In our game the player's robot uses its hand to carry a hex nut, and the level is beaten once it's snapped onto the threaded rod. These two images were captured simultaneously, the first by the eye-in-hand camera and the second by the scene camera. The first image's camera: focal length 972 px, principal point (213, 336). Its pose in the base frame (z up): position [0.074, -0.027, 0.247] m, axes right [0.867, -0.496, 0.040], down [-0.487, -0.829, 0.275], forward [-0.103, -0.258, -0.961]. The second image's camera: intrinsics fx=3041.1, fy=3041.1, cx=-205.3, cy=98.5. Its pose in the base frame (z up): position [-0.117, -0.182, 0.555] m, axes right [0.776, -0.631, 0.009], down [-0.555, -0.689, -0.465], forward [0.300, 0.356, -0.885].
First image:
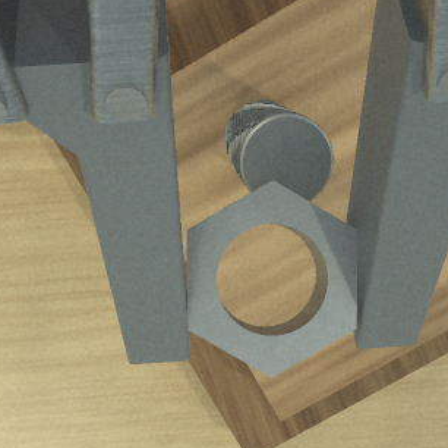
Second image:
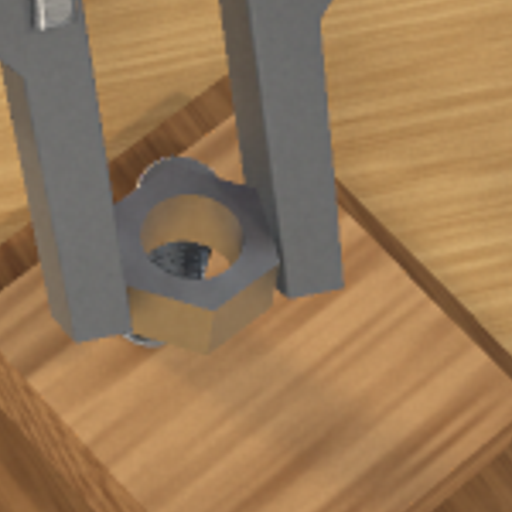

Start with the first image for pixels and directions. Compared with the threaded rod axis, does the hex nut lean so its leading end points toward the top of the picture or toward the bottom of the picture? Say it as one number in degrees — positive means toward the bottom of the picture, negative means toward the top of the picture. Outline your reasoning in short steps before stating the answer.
Leading end at (264, 275)
10 mm back along its center line: (270, 278)
If it were straight, that would be at (270, 289)
The difference has a component of 10.5 px toward the top of the picture
At about 6.36 px/mm, that's 10.5 / 6.36 = 1.7 mm
Its back end leans asin(1.7 / 10) = 10° that way, so its leading end points toward the bottom of the picture
Answer: 10
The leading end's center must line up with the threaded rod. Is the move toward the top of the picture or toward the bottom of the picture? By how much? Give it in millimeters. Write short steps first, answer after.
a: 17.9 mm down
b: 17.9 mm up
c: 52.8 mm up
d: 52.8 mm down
Leading end at (264, 275), threaded rod at (287, 162)
Gap along the axis ≈ 4.0 mm
Pushed straight on, it lands at (262, 270)
Its miss has a component of 107.7 px toward the bottom of the picture
Scale that way ≈ 6.03 px/mm
Offset = 107.7 / 6.03 = 17.9 mm
Answer: b
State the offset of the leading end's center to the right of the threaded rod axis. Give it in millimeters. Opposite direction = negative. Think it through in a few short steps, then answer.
Leading end at (264, 275), threaded rod at (287, 162)
Gap along the axis ≈ 4.0 mm
Pushed straight on, it lands at (262, 270)
Its miss has a component of 22.6 px to the left
Scale that way ≈ 6.02 px/mm
Offset = 22.6 / 6.02 = 3.8 mm
Answer: -3.8
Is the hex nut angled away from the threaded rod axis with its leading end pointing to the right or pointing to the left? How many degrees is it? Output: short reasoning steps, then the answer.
Leading end at (264, 275)
10 mm back along its center line: (270, 278)
If it were straight, that would be at (270, 289)
The difference has a component of 0.6 px to the left
At about 6.48 px/mm, that's 0.6 / 6.48 = 0.1 mm
Its back end leans asin(0.1 / 10) = 1° that way, so its leading end points to the right
Answer: 1° right
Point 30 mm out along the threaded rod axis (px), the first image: (312, 185)
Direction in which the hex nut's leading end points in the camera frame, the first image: [-0.03, -0.11, 0.99]
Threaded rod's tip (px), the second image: (181, 195)
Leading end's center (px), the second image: (185, 282)
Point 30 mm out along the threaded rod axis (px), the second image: (203, 114)
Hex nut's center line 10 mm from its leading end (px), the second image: (190, 249)
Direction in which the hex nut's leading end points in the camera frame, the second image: [0.03, 0.60, 0.80]
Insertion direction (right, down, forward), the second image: [-0.01, 0.47, 0.89]
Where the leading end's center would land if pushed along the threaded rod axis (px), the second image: (182, 292)
